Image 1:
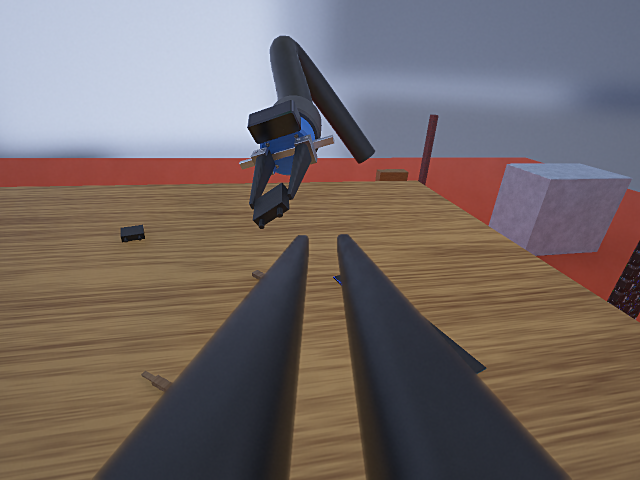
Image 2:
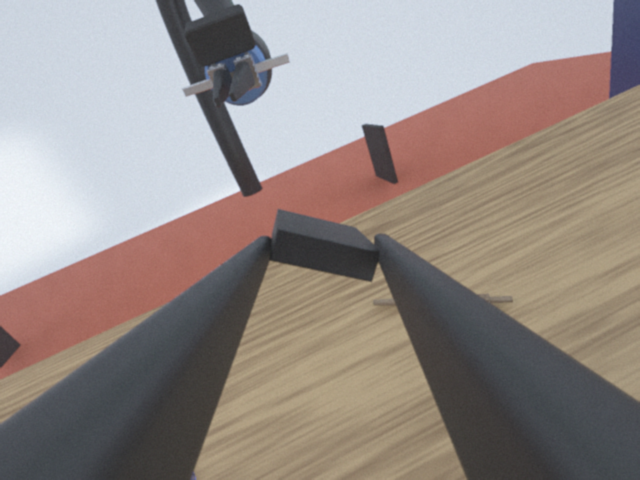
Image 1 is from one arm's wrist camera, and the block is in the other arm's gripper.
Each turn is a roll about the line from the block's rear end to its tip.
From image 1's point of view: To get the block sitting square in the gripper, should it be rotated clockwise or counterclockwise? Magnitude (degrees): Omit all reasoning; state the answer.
16° clockwise
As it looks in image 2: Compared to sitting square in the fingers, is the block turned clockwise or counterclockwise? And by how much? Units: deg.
16° clockwise
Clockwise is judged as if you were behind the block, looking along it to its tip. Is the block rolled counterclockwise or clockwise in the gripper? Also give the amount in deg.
16° clockwise
